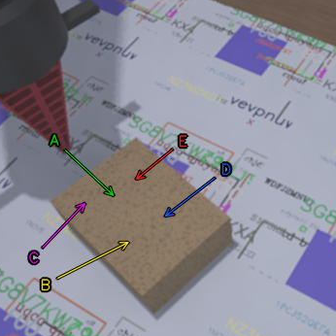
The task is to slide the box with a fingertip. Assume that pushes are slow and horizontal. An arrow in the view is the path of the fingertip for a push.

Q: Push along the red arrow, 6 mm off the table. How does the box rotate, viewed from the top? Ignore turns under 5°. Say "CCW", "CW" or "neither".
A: CCW
